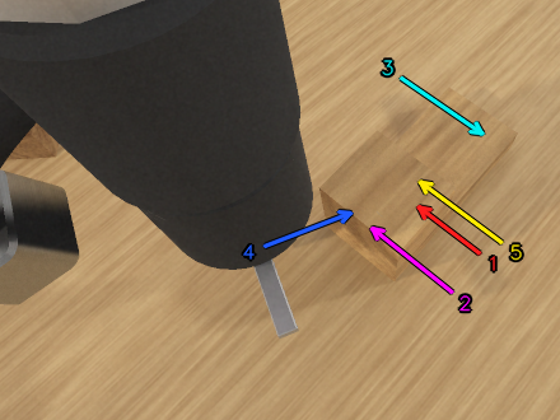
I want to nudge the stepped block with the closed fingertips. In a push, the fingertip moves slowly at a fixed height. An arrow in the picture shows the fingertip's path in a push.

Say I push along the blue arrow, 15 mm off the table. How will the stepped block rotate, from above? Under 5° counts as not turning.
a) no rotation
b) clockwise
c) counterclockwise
a
